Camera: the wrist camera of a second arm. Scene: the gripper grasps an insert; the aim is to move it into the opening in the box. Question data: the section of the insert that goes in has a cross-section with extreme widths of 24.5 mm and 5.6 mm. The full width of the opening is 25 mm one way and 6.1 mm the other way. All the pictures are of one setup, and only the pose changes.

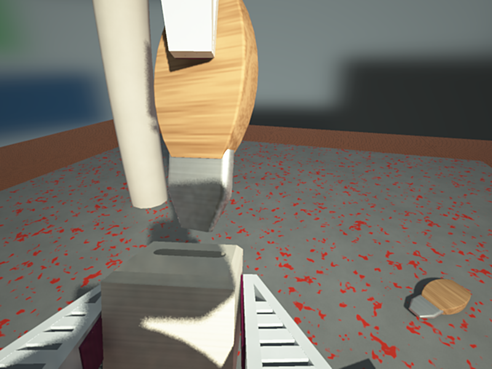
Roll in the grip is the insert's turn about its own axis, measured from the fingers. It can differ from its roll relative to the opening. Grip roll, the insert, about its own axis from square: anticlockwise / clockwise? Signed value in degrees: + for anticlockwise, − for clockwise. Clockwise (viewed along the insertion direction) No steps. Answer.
-22
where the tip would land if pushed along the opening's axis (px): (196, 253)

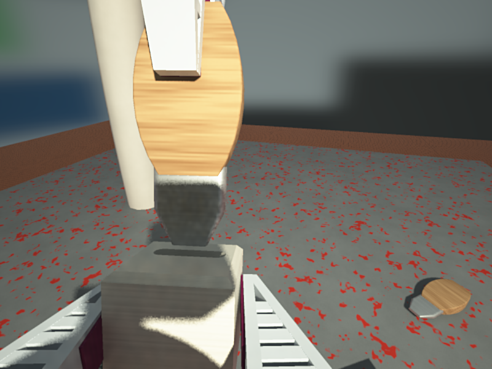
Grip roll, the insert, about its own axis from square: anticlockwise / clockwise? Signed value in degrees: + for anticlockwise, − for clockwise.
0
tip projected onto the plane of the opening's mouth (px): (189, 253)

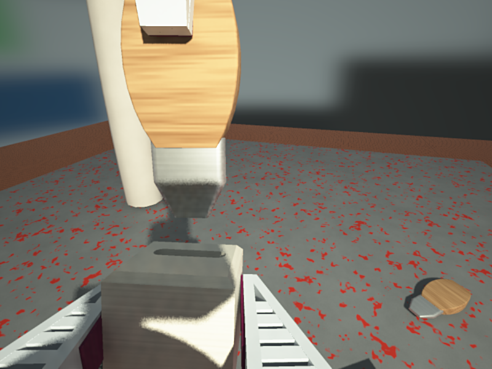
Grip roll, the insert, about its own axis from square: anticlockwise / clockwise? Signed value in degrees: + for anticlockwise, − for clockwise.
-1
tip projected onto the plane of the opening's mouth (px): (191, 251)

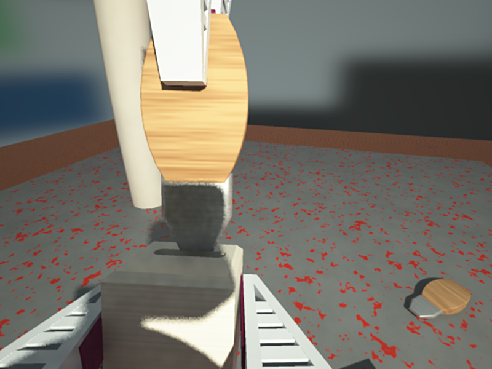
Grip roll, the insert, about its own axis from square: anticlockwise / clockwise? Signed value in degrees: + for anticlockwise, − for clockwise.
3
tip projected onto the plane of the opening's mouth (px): (197, 251)

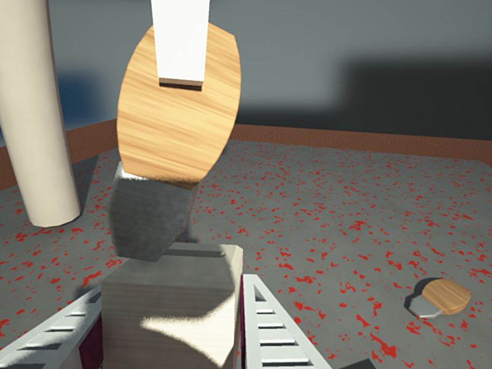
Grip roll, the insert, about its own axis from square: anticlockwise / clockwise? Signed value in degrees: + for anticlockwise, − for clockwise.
4
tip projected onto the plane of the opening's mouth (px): (136, 263)

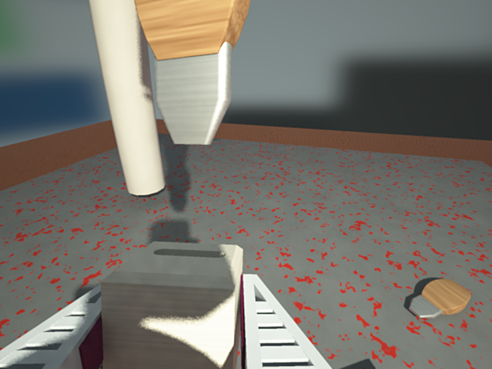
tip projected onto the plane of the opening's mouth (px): (190, 262)

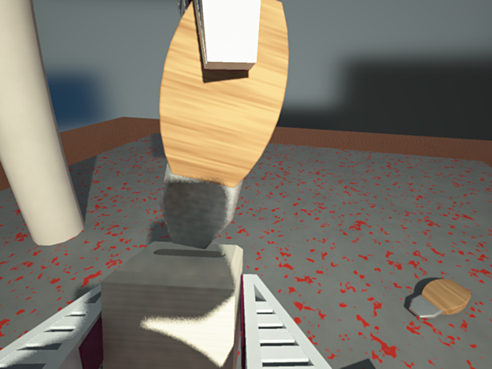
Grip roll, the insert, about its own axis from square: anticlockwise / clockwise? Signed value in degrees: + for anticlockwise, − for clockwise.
-10
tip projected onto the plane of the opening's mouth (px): (189, 252)

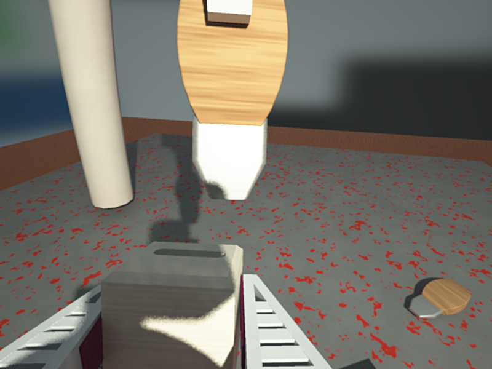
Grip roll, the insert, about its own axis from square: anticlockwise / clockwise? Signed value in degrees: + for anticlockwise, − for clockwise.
0
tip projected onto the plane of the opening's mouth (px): (227, 255)
